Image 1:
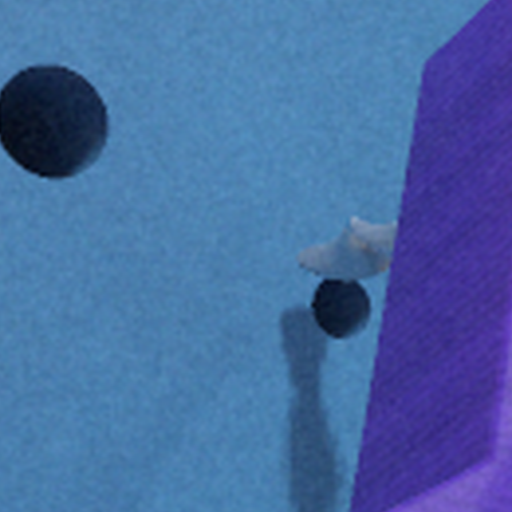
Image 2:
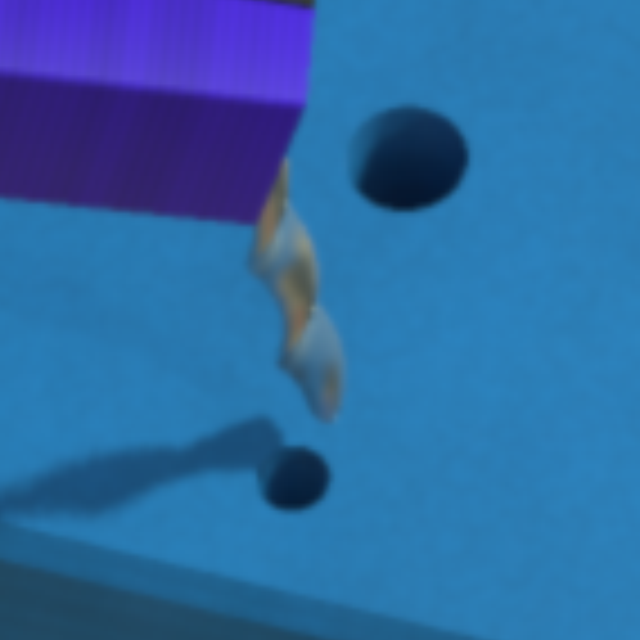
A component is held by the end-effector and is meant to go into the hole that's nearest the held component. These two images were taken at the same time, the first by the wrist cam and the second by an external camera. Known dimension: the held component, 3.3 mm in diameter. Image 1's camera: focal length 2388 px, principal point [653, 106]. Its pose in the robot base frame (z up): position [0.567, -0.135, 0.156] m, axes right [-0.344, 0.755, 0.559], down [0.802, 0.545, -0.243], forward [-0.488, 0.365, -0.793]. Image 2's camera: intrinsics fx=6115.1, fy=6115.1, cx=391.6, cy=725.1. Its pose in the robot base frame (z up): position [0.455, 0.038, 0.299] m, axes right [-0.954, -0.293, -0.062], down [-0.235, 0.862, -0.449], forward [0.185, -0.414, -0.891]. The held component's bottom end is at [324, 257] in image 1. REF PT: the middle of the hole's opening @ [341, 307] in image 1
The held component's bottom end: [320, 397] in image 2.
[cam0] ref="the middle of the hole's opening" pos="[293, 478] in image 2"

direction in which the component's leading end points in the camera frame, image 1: [-0.52, 0.17, 0.84]
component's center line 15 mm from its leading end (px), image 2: [270, 227]
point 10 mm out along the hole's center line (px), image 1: [429, 273]

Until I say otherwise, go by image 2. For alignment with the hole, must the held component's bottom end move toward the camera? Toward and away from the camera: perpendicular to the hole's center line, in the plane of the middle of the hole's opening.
yes

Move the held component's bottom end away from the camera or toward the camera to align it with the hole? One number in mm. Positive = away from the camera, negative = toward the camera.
-2.6
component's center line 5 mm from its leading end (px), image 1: [363, 246]
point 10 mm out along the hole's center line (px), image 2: [277, 375]
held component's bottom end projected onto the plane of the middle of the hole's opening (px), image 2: [324, 427]
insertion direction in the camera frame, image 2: [0.06, 0.45, 0.89]

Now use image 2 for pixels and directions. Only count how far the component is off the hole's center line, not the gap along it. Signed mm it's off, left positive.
-1.9 mm

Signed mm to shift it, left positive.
1.9 mm
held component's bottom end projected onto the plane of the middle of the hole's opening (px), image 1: [300, 268]

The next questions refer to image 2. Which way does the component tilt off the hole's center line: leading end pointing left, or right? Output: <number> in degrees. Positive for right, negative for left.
5

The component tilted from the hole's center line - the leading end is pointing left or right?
right

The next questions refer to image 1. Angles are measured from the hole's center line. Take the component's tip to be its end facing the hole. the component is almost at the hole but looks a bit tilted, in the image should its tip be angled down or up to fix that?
its tip should be angled down.
